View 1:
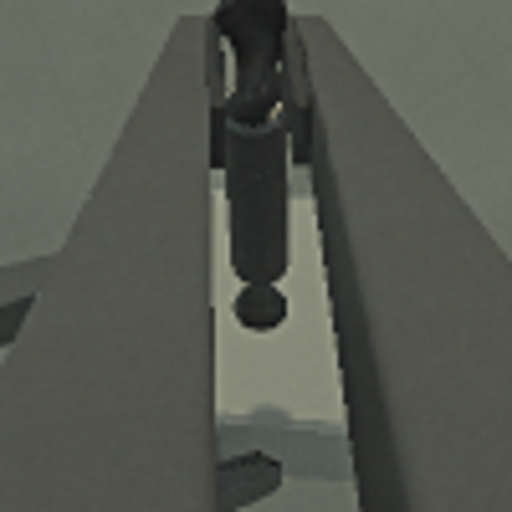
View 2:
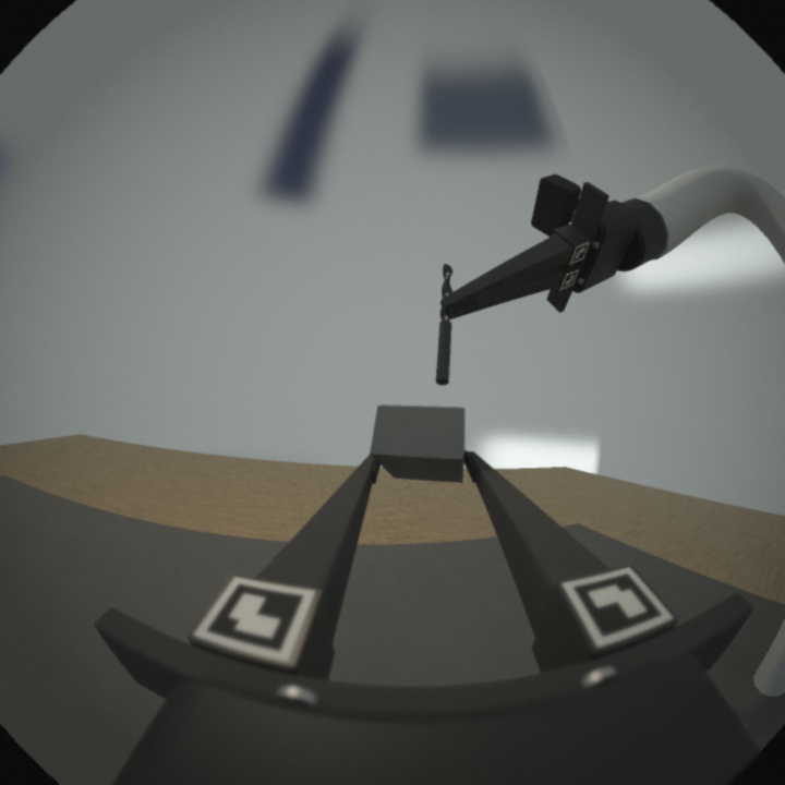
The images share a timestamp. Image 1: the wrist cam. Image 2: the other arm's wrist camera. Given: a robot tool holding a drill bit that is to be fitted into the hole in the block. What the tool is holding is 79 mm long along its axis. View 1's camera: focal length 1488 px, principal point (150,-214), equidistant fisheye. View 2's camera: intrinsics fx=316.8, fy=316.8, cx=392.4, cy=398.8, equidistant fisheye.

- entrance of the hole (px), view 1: (260,307)
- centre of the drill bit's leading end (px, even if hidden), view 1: (259,264)
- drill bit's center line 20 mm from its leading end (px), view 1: (256,181)
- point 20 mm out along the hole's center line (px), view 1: (267,238)
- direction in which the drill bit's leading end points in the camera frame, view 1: [0.08, 0.70, 0.71]
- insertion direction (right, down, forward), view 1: [0.02, 0.70, 0.71]
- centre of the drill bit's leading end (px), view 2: (442,383)
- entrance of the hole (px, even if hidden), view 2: (428,426)
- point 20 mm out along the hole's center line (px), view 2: (432,387)
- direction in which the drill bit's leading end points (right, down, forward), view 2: [-0.13, 0.92, -0.37]
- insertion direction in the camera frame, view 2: [-0.13, 0.90, -0.42]
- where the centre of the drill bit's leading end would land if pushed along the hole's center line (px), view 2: (438,426)
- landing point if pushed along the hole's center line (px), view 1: (252,338)

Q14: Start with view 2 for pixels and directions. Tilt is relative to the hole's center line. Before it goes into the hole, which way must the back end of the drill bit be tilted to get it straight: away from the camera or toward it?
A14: The back end must be tilted 3° away from the camera.

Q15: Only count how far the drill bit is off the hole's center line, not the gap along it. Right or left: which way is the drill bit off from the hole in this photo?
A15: It's off to the right.

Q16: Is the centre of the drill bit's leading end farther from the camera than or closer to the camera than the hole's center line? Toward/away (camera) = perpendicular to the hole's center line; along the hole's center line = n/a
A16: closer
